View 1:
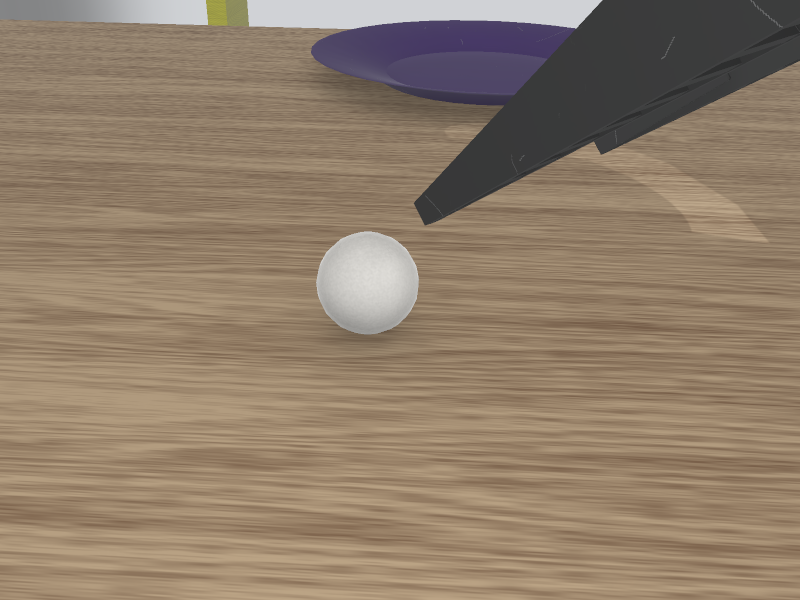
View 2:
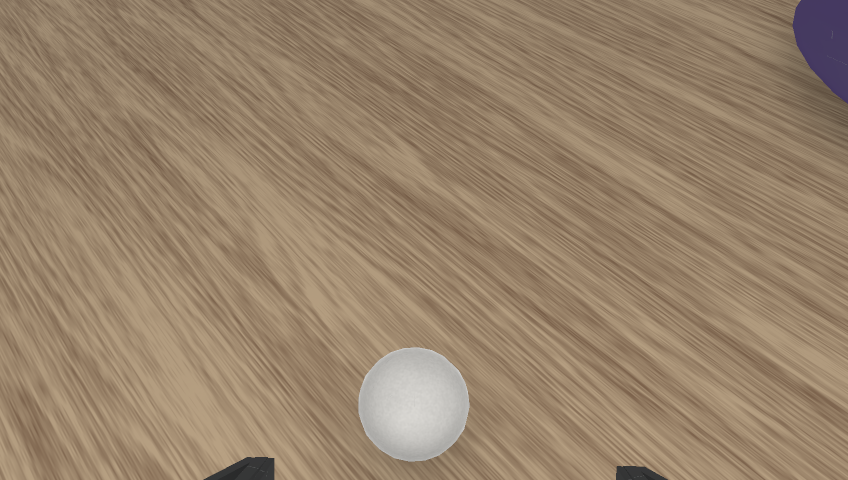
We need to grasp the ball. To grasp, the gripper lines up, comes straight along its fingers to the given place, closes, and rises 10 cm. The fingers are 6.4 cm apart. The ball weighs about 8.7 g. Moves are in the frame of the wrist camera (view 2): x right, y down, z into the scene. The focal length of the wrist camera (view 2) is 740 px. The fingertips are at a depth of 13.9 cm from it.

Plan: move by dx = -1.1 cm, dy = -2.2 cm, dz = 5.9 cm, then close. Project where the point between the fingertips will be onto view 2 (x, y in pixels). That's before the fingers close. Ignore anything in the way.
(398, 325)

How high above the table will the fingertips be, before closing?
3.4 cm

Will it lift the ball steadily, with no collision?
No.

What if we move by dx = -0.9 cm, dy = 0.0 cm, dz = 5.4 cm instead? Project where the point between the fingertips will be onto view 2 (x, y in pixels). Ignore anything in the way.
(402, 409)

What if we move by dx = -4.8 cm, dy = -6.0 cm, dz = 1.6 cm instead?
(211, 166)

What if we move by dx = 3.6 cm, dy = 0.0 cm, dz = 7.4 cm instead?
(562, 393)

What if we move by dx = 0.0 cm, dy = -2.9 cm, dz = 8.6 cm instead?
(436, 292)
